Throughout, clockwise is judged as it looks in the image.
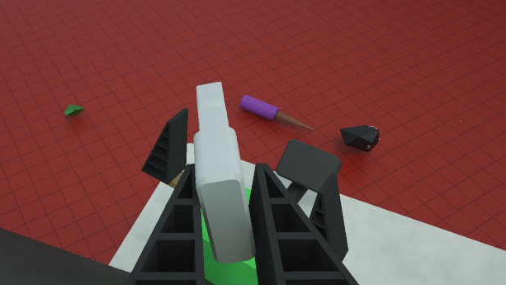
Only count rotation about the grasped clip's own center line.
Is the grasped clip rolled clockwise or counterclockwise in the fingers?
Counterclockwise
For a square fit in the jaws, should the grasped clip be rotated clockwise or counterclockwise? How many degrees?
12° clockwise
